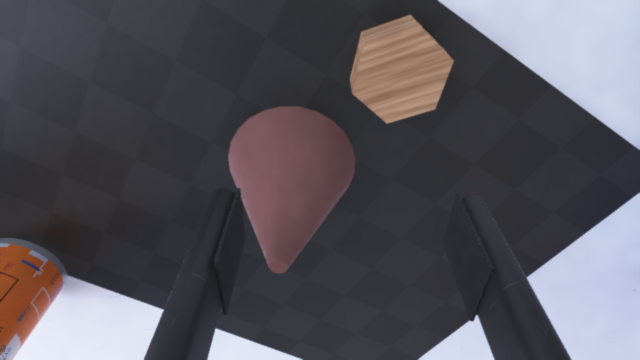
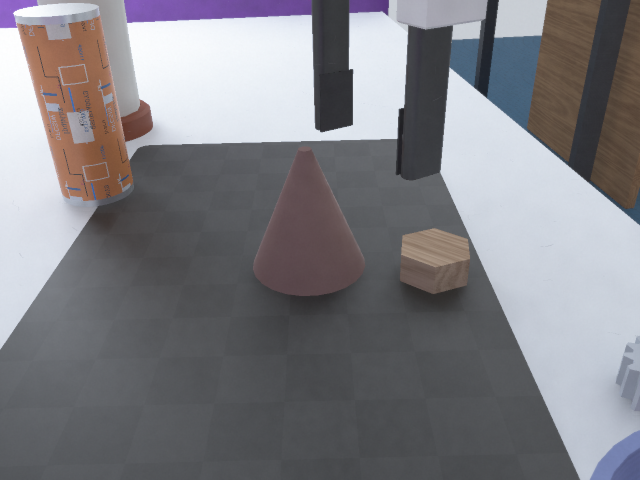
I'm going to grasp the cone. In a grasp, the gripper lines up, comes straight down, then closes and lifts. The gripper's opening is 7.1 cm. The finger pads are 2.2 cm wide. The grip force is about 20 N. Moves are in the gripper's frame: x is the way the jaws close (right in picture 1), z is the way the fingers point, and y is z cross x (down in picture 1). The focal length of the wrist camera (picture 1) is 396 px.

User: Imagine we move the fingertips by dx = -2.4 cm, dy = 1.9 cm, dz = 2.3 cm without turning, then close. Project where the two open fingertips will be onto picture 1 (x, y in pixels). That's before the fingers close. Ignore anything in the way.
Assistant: (200, 212) and (369, 217)

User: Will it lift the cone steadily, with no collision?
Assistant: Yes.

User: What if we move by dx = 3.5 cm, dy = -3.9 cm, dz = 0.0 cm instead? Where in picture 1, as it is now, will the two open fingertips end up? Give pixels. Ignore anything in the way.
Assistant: (351, 113) and (594, 120)

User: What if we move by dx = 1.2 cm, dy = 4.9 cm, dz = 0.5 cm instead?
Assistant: (283, 297) and (450, 301)

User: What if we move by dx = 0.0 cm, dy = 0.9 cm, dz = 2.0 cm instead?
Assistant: (253, 199) and (431, 204)

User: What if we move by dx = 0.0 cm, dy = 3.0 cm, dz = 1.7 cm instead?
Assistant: (255, 243) and (424, 248)
